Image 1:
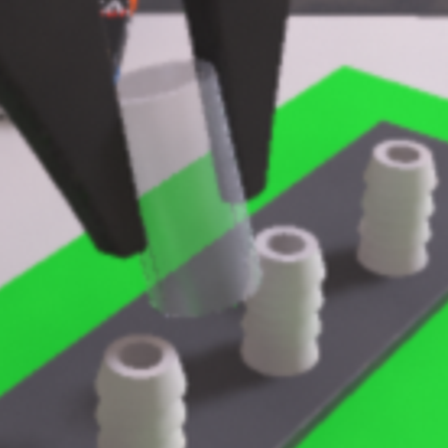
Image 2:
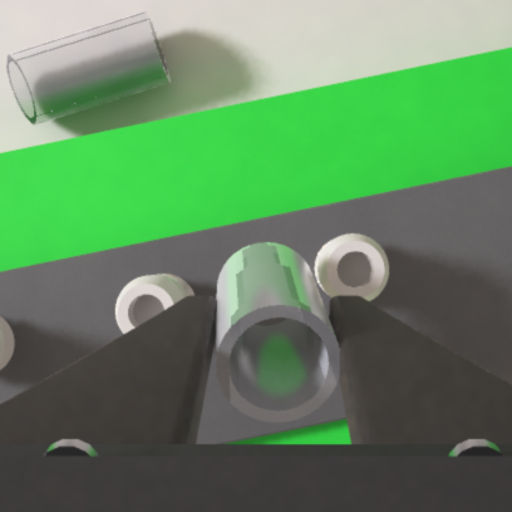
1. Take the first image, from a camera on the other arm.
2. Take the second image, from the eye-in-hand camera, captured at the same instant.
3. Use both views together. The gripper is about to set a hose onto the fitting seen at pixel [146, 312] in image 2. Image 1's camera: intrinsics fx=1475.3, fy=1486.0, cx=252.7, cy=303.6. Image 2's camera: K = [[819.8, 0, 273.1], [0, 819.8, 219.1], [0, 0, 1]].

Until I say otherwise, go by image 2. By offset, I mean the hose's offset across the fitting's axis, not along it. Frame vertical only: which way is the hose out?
Toward the top
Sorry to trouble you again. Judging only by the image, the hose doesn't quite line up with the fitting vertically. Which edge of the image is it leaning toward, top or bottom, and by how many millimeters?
Top, 4.4 mm
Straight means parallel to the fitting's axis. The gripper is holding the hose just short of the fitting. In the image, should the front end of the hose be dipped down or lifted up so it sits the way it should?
down
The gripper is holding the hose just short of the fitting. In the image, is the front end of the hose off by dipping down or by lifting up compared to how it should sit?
up
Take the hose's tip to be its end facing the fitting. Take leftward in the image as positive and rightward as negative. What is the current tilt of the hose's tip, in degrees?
4.5°
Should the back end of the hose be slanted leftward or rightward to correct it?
It should be slanted leftward.
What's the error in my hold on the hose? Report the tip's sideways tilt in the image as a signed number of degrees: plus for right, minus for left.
-4.5°
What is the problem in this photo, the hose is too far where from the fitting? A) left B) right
B
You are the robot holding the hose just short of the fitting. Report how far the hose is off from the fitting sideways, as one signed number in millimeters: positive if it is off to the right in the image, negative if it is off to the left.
+22.0 mm
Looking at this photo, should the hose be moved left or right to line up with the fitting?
It should be moved left.
